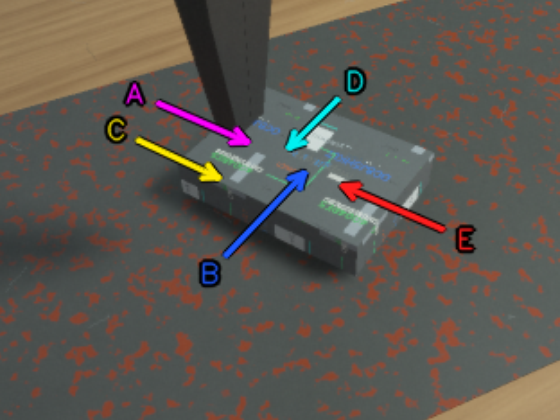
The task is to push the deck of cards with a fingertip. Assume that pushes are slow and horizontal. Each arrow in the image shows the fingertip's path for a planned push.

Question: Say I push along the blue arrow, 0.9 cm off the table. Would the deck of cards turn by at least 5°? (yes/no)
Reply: no
